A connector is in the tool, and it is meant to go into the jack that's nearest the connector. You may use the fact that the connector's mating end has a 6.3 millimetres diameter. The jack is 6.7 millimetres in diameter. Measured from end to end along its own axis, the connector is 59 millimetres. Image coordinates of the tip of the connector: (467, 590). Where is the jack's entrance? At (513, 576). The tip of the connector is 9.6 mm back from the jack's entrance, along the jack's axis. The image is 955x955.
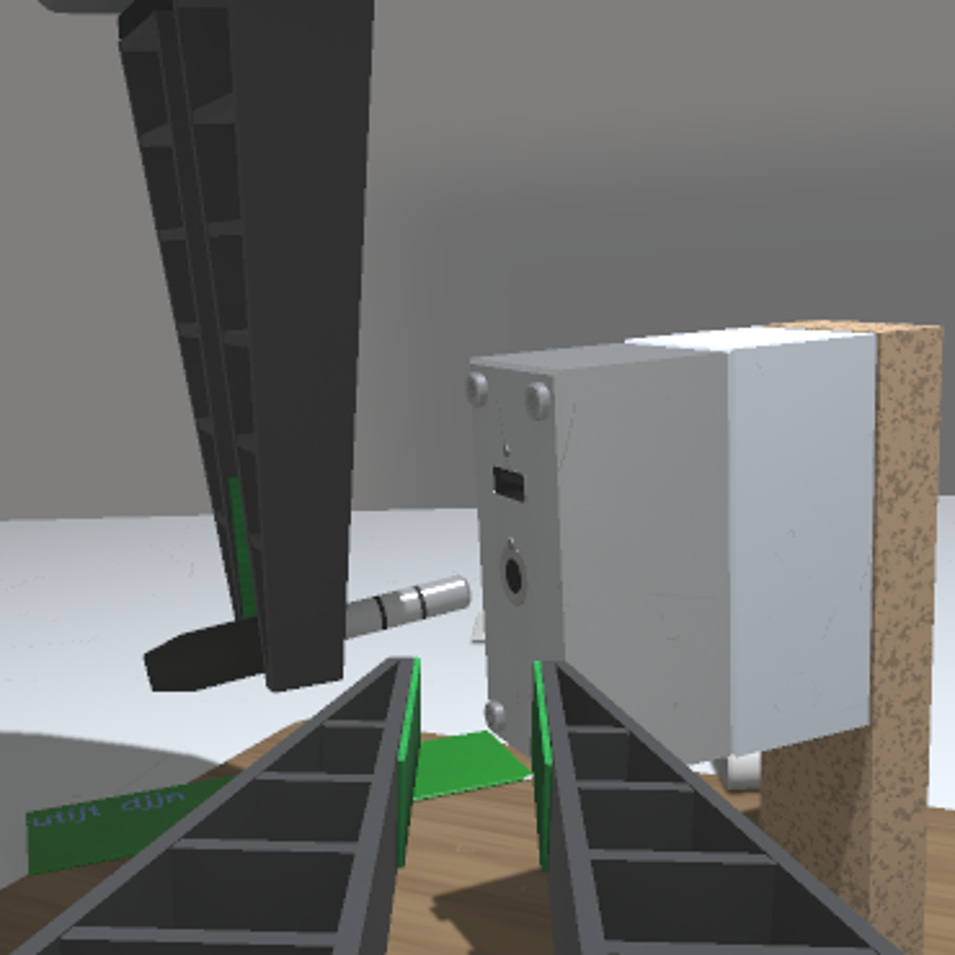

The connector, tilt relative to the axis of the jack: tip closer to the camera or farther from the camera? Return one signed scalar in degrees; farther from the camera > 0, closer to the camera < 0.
-7
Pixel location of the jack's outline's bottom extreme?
(516, 593)
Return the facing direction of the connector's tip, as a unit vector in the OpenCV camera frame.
[0.93, -0.24, 0.26]
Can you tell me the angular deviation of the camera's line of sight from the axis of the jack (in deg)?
65°
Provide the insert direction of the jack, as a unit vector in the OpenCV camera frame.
[0.91, -0.16, 0.38]
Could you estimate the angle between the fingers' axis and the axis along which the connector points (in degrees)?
96°
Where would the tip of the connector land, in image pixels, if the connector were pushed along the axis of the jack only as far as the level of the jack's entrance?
(513, 582)
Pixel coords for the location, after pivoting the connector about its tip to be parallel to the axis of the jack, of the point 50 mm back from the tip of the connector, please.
(198, 636)
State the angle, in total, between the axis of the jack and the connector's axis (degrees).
8°
